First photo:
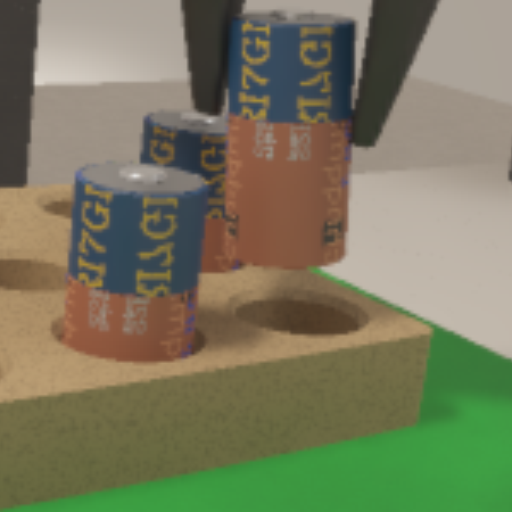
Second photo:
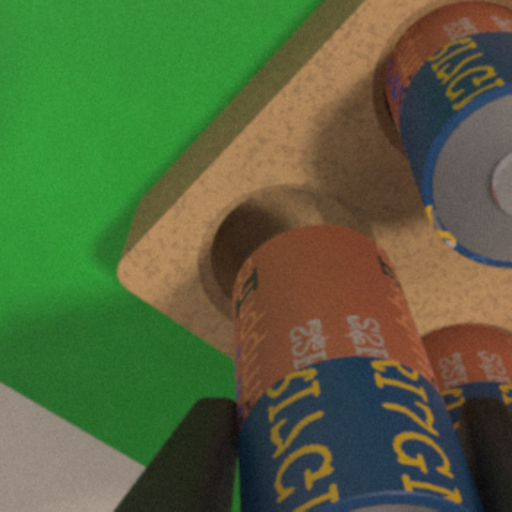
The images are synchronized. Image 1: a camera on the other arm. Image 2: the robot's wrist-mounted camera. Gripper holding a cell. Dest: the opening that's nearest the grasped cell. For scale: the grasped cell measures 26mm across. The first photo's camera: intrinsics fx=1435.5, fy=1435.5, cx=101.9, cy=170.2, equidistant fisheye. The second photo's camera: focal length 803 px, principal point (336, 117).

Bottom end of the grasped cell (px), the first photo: (284, 253)
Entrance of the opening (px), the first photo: (298, 310)
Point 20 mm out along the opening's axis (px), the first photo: (309, 221)
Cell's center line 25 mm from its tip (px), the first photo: (289, 137)
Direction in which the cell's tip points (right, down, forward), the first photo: [-0.01, 0.98, 0.21]
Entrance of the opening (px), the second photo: (289, 264)
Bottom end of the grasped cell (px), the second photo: (316, 295)
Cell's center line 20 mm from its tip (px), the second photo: (333, 383)
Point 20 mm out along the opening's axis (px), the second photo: (290, 338)
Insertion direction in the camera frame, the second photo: [-0.07, -0.39, 0.92]
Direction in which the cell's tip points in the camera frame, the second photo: [-0.14, -0.39, 0.91]
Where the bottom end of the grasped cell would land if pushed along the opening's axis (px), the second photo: (312, 250)
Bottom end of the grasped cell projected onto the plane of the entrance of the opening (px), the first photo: (277, 311)

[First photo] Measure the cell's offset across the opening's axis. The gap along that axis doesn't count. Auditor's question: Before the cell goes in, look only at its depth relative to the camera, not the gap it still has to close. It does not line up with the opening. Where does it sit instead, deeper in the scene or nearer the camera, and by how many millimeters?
Nearer the camera, 2.1 mm

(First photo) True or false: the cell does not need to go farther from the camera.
False

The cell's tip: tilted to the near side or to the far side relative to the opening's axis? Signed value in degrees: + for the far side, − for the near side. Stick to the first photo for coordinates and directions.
-0.6

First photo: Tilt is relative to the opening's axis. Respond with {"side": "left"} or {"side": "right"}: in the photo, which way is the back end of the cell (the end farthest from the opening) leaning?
{"side": "left"}
